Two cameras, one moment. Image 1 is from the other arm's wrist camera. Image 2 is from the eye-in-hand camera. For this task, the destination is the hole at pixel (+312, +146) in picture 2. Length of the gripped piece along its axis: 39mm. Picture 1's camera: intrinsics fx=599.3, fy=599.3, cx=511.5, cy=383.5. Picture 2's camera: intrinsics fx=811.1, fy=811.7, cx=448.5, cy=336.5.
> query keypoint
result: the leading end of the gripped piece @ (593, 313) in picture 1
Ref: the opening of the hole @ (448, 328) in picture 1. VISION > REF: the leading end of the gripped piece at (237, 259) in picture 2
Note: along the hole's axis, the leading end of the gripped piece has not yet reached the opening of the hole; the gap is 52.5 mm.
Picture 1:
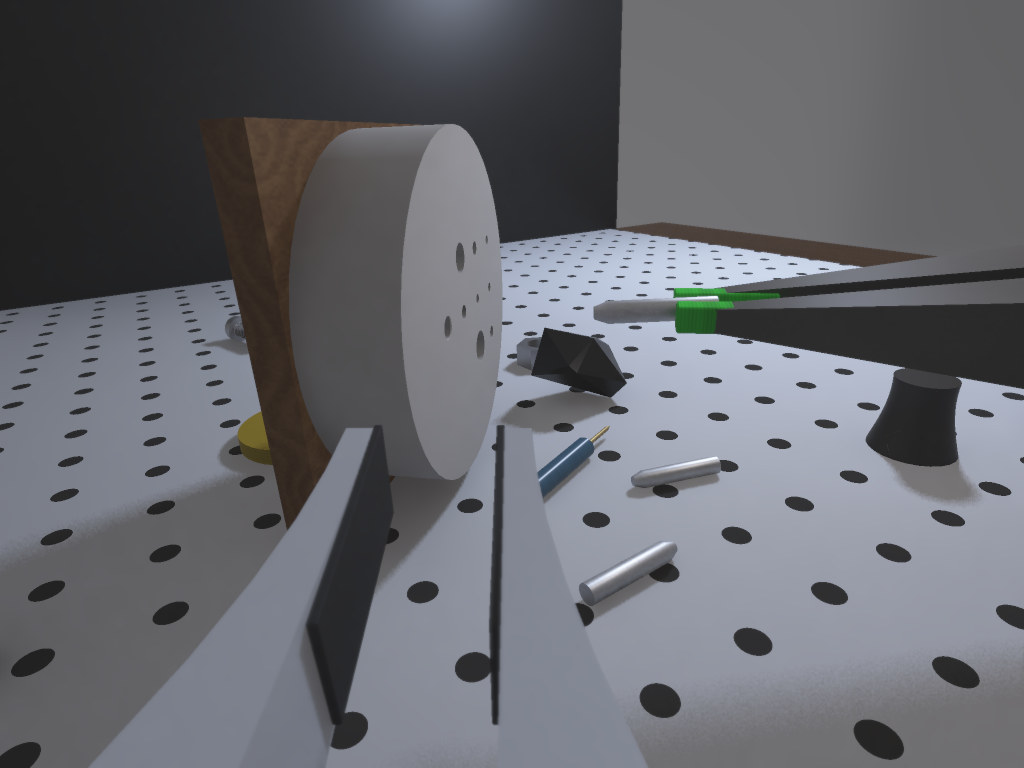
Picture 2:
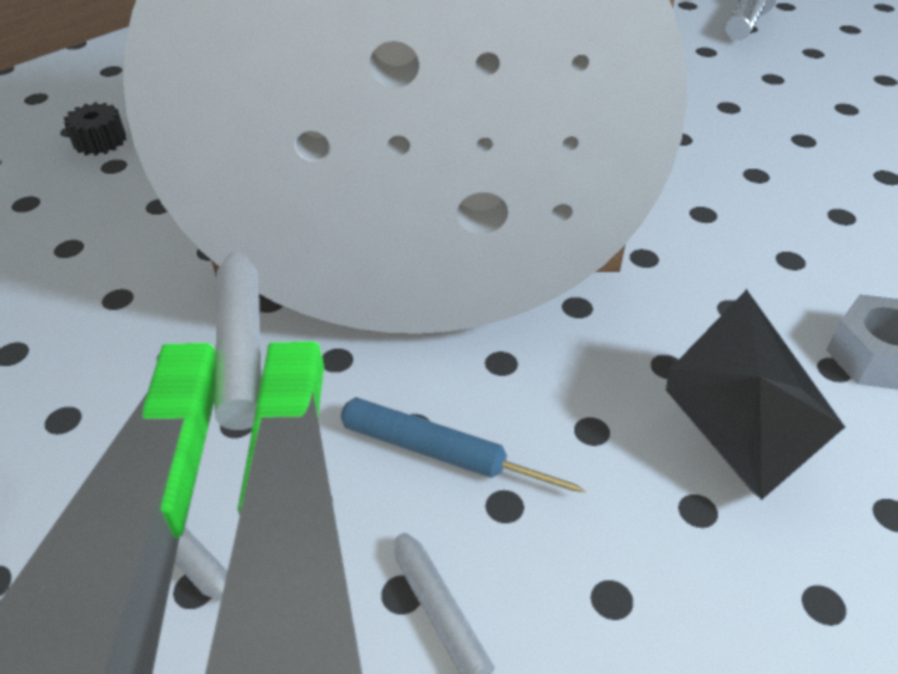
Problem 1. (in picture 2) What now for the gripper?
Swing the gripped piece's back end 9 degrees left and 4 degrees away from the camera, pivoting on its leading end. Shift the gripped piece 10.5 mm right and 5.7 mm away from the camera. Then slide it straight in.
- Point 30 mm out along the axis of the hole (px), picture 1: (530, 329)
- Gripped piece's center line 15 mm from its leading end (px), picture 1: (640, 310)
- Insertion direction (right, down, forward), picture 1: [-0.98, -0.04, 0.20]
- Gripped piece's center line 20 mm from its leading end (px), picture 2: (238, 331)
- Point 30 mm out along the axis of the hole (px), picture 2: (299, 222)
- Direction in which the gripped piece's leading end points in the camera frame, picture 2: [-0.19, -0.70, 0.69]
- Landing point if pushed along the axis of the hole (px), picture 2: (273, 115)
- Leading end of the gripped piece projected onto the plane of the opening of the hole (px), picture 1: (439, 310)
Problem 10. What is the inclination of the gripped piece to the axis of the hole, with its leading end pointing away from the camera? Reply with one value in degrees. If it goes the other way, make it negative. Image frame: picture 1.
-9
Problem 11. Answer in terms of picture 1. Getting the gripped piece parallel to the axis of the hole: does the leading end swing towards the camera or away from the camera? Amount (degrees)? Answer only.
9 degrees away
